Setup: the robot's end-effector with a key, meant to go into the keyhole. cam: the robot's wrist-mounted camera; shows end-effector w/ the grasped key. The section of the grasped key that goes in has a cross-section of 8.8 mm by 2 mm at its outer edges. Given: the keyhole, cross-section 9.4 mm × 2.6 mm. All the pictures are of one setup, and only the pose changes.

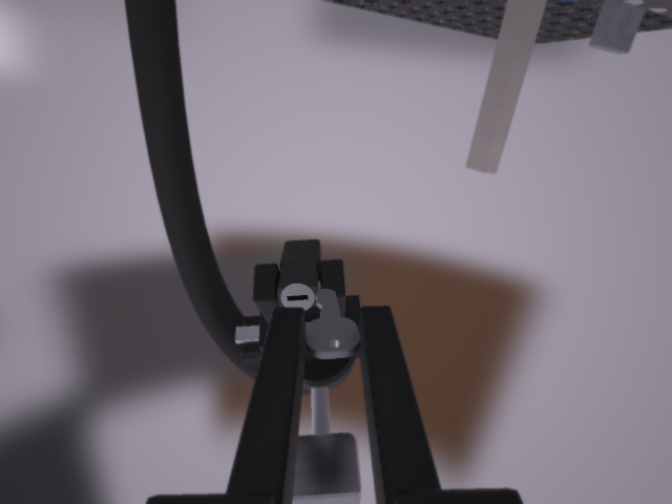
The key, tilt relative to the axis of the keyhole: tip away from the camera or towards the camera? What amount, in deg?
Away, 1°

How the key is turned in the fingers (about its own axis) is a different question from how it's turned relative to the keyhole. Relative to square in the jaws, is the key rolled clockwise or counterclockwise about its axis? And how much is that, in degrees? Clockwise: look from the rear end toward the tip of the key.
0°

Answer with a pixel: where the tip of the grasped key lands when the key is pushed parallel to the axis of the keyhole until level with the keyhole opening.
(324, 290)

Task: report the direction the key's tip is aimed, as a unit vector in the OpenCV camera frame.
[-0.12, -0.42, 0.90]

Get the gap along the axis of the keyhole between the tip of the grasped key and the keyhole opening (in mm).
0 mm

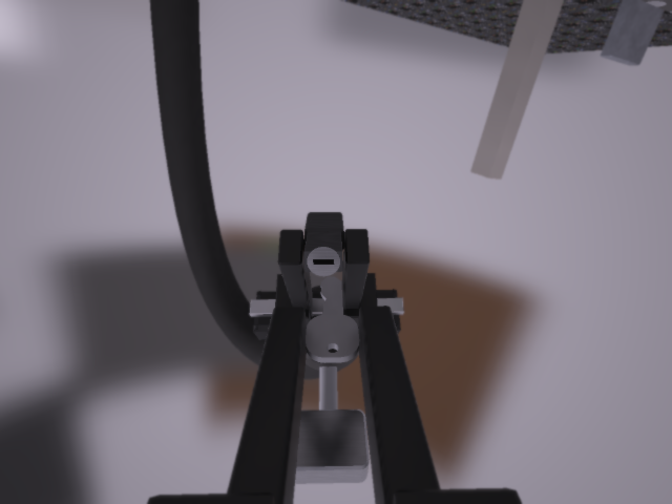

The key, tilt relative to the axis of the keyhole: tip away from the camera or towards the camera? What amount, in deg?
Towards, 13°

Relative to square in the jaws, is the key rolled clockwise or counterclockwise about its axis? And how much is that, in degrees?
0°

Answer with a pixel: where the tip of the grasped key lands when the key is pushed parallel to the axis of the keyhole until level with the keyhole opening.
(330, 269)

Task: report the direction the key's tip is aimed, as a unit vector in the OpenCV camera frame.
[-0.03, -0.62, 0.79]

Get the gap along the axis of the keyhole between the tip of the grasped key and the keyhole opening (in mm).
8 mm

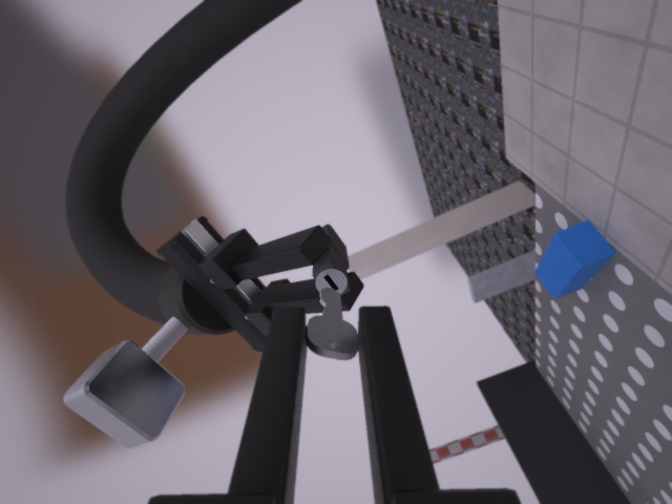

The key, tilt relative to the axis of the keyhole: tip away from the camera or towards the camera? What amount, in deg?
Towards, 1°

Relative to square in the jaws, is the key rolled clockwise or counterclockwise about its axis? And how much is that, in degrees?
Clockwise, 16°

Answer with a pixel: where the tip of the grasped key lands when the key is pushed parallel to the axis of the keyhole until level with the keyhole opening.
(329, 279)

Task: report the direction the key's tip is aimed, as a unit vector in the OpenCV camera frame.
[-0.05, -0.43, 0.90]

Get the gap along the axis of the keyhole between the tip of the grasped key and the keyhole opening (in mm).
10 mm
